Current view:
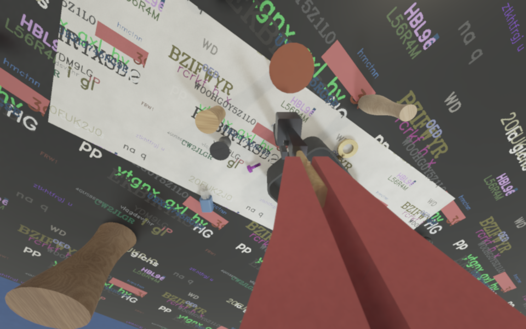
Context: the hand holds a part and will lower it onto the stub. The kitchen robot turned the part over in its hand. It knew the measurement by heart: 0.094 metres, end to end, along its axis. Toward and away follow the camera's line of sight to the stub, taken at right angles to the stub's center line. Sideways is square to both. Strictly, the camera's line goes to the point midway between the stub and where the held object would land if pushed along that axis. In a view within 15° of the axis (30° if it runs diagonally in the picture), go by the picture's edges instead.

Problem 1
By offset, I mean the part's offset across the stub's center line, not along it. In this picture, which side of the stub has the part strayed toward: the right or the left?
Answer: It has strayed toward the right.
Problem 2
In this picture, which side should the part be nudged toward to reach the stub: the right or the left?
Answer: It should be nudged toward the left.
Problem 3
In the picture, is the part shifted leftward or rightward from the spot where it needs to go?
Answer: It's shifted rightward.
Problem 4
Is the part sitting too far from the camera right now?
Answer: No
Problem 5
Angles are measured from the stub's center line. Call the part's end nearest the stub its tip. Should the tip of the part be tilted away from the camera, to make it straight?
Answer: Yes
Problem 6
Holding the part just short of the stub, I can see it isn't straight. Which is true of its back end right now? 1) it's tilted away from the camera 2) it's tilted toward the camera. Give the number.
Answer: 1
